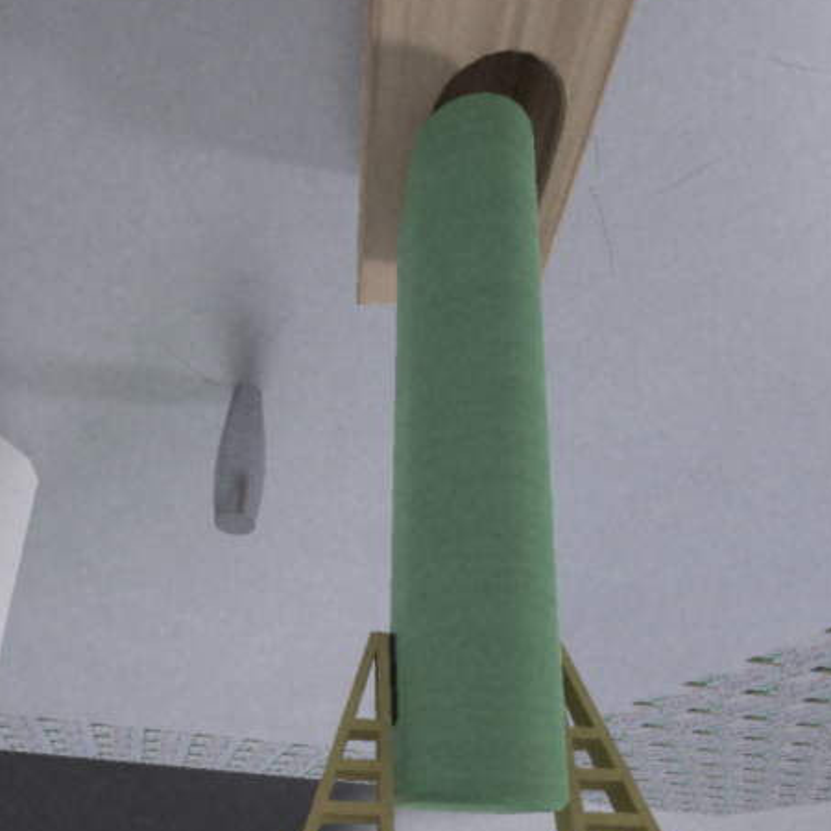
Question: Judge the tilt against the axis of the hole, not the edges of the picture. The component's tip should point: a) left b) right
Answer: a
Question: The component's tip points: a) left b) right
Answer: b
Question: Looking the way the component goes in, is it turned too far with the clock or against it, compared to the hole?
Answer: With it
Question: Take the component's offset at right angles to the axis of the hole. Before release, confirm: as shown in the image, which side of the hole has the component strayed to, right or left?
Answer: Left
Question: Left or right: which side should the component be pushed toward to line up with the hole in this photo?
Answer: right
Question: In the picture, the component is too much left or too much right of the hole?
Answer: Too much left
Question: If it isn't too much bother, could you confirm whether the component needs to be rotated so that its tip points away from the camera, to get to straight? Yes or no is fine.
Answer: Yes
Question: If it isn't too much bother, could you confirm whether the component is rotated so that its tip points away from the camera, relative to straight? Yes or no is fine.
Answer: No
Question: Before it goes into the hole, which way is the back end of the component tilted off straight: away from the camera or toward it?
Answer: The back end is tilted 5.7° away from the camera.
